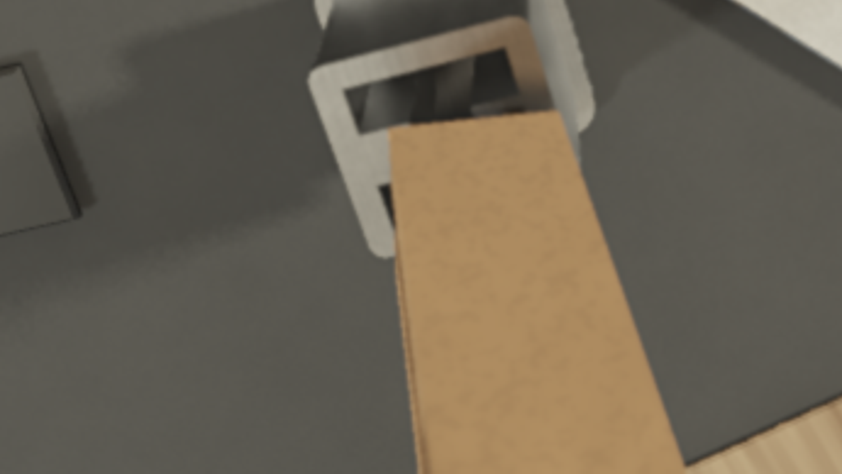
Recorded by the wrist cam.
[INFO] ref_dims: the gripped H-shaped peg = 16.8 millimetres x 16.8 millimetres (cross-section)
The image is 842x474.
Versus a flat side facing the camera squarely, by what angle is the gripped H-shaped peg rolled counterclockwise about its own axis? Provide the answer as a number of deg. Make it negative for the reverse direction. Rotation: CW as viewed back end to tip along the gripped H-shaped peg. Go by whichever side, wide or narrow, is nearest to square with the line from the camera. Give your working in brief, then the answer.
Across its tip, its midline runs from (392, 203) to (559, 184)
Square to the camera, that would run from (393, 214) to (558, 173)
So it's rolled about 9° clockwise
=> -9
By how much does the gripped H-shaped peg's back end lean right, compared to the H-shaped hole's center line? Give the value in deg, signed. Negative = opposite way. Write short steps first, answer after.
Tip at (476, 193)
30 mm back along its center line: (522, 401)
If it were straight, that would be at (463, 402)
The difference has a component of 59.1 px right
At about 12.5 px/mm, that's 59.1 / 12.5 = 4.7 mm
Its back end leans asin(4.7 / 30) = 9° that way, so its tip points left
=> 9
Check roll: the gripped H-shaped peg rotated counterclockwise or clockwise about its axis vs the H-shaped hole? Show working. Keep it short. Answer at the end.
Across its tip, its midline runs from (392, 203) to (559, 184)
Matched to the H-shaped hole, that would run from (395, 221) to (556, 166)
So it's rolled about 15° clockwise
=> clockwise
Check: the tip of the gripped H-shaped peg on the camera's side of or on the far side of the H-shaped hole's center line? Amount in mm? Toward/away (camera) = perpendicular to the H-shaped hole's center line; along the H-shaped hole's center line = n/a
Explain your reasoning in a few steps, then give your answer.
Tip at (476, 193), H-shaped hole at (448, 140)
Gap along the axis ≈ 4.1 mm
Pushed straight in, it lands at (478, 171)
Its miss has a component of 29.2 px away from the camera
Scale that way ≈ 8.63 px/mm
Offset = 29.2 / 8.63 = 3.4 mm
=> far side, 3.4 mm
